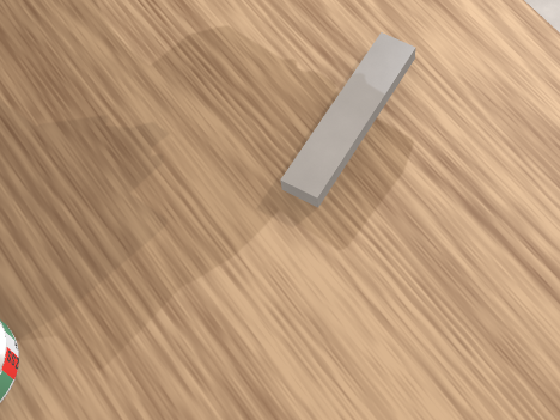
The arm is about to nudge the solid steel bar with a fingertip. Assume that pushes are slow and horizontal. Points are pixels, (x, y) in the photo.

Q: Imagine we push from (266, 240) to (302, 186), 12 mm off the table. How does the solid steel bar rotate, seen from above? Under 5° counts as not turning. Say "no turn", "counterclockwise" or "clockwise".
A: no turn
